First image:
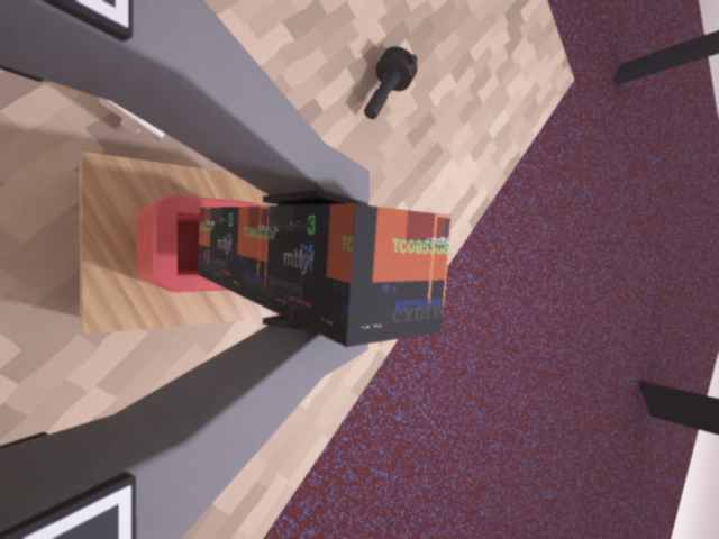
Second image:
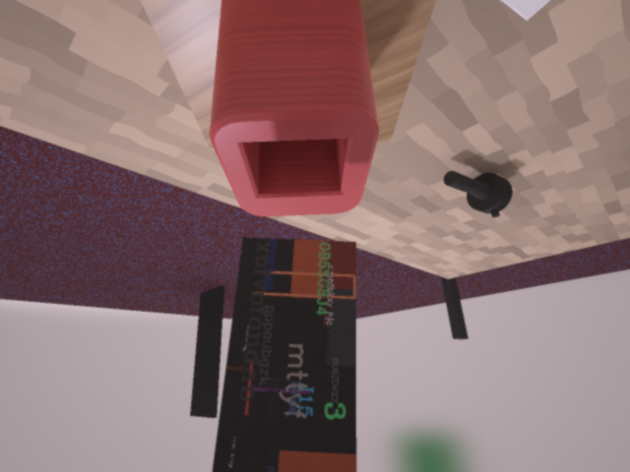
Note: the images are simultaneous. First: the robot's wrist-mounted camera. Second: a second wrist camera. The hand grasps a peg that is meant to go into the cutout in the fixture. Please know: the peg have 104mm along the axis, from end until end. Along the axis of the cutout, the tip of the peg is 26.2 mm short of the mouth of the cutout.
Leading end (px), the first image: (232, 242)
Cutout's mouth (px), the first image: (209, 244)
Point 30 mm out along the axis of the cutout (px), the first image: (230, 243)
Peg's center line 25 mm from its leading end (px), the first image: (256, 247)
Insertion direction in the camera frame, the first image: [-0.60, -0.03, 0.80]
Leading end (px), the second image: (301, 257)
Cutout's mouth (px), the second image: (297, 172)
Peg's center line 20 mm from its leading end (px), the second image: (296, 331)
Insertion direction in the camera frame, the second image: [-0.04, -0.92, 0.38]
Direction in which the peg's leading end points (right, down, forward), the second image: [0.04, -0.93, 0.37]
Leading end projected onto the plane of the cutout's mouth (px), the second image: (299, 176)
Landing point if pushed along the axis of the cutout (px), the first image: (214, 244)

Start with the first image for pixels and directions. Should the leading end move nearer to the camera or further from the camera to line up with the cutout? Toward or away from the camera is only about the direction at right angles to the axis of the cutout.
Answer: Nearer

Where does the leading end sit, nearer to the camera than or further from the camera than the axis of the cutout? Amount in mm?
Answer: 2.1 mm further

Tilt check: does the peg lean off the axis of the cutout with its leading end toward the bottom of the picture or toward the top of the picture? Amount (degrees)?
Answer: 5° up

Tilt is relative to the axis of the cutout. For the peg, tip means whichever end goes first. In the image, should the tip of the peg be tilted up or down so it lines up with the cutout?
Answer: down

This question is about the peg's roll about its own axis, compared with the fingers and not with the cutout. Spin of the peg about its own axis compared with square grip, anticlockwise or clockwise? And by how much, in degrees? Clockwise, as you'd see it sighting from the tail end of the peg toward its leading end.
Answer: 0°

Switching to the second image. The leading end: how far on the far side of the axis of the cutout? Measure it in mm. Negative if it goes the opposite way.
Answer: 2.1
